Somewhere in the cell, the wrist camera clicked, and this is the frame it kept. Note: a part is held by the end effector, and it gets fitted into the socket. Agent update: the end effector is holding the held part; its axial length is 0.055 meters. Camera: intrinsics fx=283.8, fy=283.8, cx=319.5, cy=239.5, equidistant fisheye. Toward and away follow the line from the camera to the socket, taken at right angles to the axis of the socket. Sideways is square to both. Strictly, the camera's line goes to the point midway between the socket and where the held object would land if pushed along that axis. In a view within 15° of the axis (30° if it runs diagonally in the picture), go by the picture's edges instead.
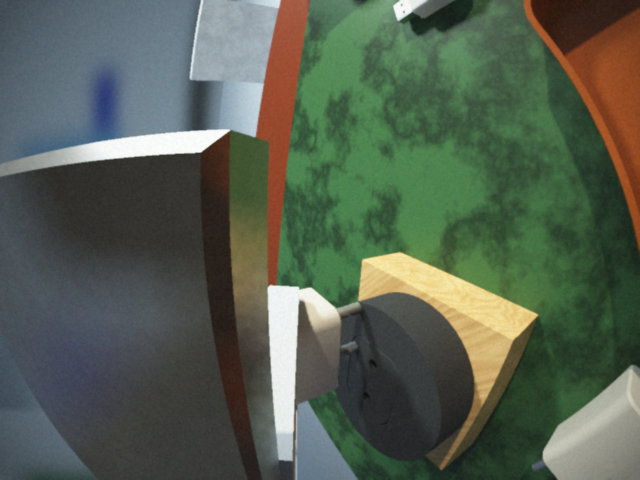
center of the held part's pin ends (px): (357, 327)
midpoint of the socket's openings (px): (369, 382)
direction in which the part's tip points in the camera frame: [0.87, -0.15, 0.47]
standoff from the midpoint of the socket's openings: 0.6 mm
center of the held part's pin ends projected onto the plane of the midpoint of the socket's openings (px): (358, 327)
